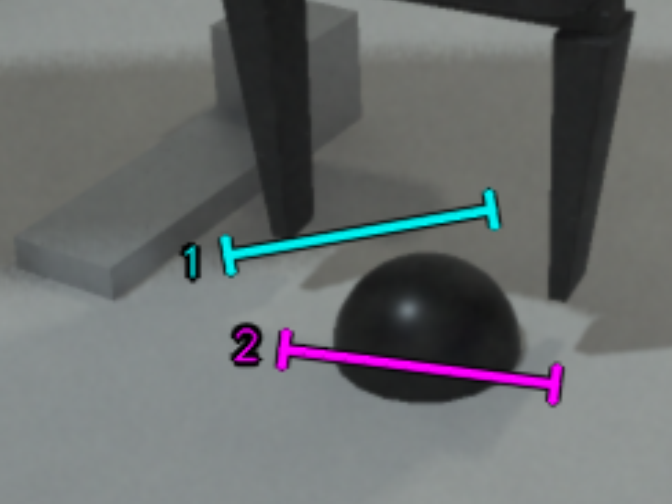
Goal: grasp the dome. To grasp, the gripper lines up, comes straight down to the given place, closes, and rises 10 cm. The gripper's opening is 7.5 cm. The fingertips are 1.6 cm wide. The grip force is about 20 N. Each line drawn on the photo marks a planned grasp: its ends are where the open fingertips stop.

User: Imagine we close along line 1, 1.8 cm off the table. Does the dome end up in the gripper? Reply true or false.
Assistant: false
